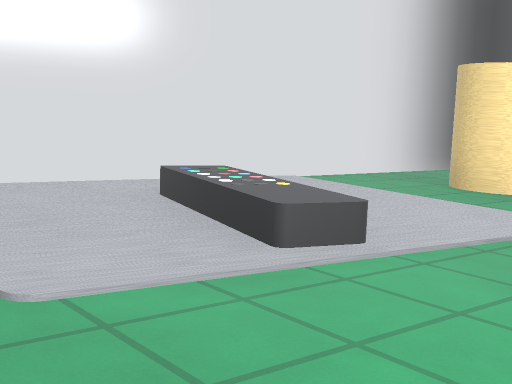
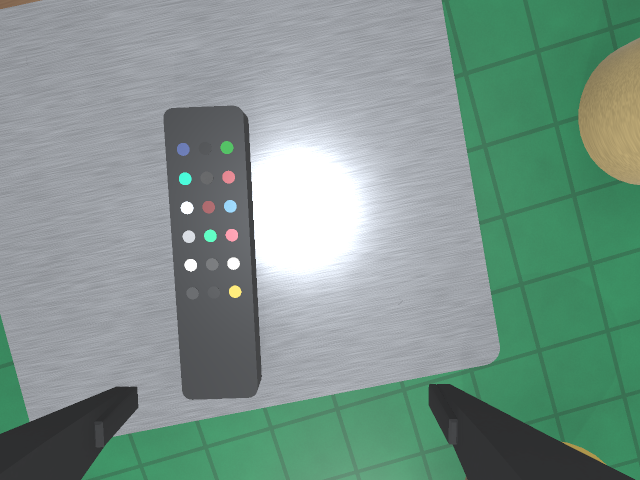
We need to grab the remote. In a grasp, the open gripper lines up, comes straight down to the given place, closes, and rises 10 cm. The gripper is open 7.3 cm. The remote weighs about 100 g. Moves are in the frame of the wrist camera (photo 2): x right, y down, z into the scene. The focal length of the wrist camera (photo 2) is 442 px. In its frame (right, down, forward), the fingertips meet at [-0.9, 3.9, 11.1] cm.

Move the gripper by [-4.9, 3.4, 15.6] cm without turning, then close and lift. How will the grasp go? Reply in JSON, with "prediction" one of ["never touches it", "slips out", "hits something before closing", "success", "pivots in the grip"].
{"prediction": "success"}
